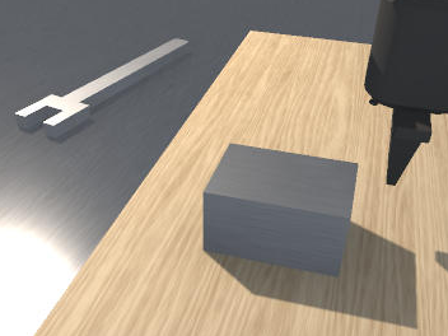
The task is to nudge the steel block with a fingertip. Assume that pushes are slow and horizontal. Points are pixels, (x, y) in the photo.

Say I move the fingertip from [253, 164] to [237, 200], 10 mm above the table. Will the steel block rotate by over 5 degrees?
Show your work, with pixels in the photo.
In the photo, it goes mostly down.
The center of mass is at [281, 206]. Projected to the push's height, it's at [279, 220].
The push's line passes left of the center of mass.
Pushing down, left of the center of mass, turns it counterclockwise.
Answer: Yes.
